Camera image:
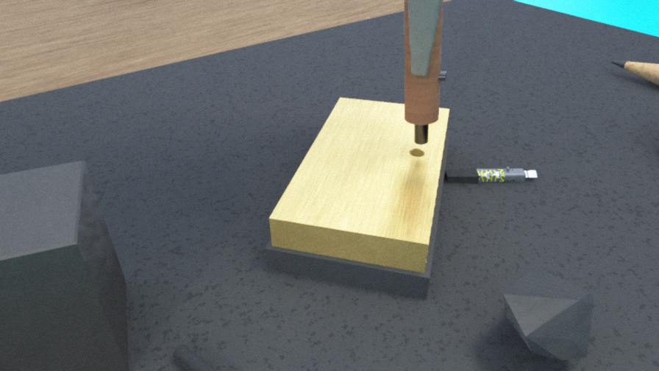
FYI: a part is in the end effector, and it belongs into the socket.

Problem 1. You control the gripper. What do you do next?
Tilt the part's top 5° right and 3° toward the camera, pivoting on its leading end. Shift the part 1 mm left and 1 mm toward the camera. Then slide it straight in.
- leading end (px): (421, 141)
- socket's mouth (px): (417, 152)
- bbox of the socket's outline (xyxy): [409, 148, 424, 156]
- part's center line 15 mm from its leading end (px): (421, 108)
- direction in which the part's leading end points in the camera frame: [0.08, 0.85, 0.52]
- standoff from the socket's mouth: 5 mm
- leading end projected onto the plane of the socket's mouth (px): (420, 152)
